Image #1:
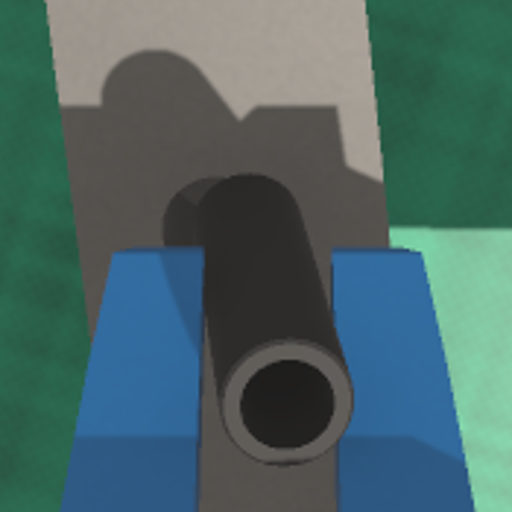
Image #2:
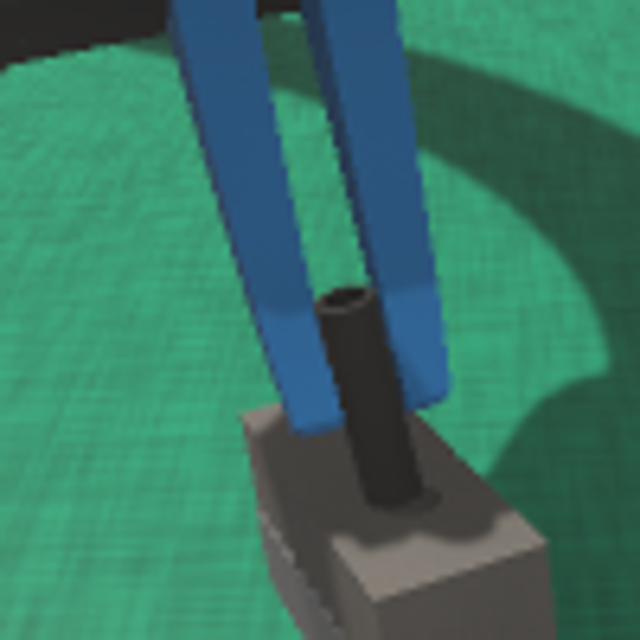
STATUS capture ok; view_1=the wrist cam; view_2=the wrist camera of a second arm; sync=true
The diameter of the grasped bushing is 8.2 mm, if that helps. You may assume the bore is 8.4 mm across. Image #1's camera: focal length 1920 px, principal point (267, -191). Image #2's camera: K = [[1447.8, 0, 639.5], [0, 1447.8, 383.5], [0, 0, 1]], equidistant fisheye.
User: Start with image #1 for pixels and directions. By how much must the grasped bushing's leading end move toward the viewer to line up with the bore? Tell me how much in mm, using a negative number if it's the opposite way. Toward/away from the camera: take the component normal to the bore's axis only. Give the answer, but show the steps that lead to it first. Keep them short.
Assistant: Image #1: tip at (247, 225), bore at (216, 229)
Image #2: tip at (394, 492), bore at (410, 500)
Let g be the gap along the axis, d the offset away from image #1's camera, and s the offset to the right in image #1
s ≈ 2.3 mm
In image #1 it looks -0.4 mm out along the axis: 0.36 g + 0.93 d - 0.02 s = -0.4
In image #2 it looks 1.4 mm out along the axis: 0.87 g + 0.49 d - 0.07 s = 1.4
Solving: g = 2.6 mm, d = -1.4 mm
Answer: -1.4

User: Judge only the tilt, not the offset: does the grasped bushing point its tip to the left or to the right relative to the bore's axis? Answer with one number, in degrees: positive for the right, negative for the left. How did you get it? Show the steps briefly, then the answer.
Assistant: Tip at (247, 225)
20 mm back along its center line: (273, 341)
If it were straight, that would be at (244, 341)
The difference has a component of 29.1 px to the right
At about 15.59 px/mm, that's 29.1 / 15.59 = 1.9 mm
Its back end leans asin(1.9 / 20) = 5° that way, so its tip points to the left
Answer: -5
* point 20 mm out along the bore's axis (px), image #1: (208, 343)
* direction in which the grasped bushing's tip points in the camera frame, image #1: [-0.09, -0.16, 0.98]
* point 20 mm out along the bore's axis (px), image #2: (391, 367)
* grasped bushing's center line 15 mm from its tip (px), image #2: (368, 394)
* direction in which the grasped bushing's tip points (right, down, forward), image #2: [0.14, 0.87, 0.47]
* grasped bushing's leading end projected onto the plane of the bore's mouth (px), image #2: (396, 509)
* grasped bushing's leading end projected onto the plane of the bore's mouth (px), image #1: (247, 213)

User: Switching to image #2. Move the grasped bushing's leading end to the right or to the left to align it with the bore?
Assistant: right

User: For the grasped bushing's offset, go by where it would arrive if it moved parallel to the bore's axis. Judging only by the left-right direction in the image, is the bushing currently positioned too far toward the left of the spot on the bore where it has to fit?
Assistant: Yes
